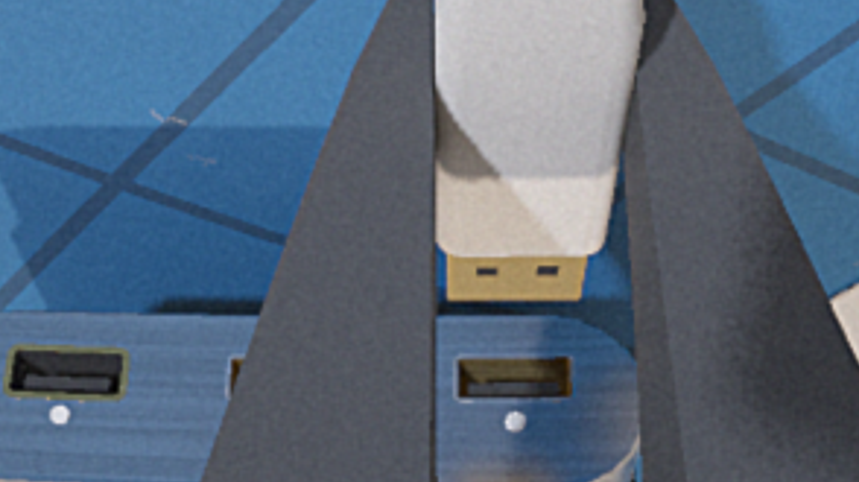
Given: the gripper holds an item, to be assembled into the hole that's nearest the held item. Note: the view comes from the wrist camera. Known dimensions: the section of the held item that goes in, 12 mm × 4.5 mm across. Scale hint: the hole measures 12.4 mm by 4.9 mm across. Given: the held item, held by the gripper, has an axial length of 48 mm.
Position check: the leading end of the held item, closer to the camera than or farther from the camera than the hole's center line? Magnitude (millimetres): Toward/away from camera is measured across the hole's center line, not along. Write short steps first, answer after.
Tip at x=513, y=278, hole at x=514, y=378
Gap along the axis ≈ 27.8 mm
Pushed straight in, it lands at x=506, y=400
Its miss has a component of 22.4 px closer to the camera
Scale that way ≈ 8.43 px/mm
Offset = 22.4 / 8.43 = 2.7 mm
Answer: 2.7 mm closer
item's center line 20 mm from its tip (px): x=524, y=162
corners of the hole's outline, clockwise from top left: x=456, y=358, x=570, y=356, x=572, y=397, x=456, y=399
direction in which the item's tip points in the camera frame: [-0.01, 0.65, 0.76]
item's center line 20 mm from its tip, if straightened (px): x=520, y=161
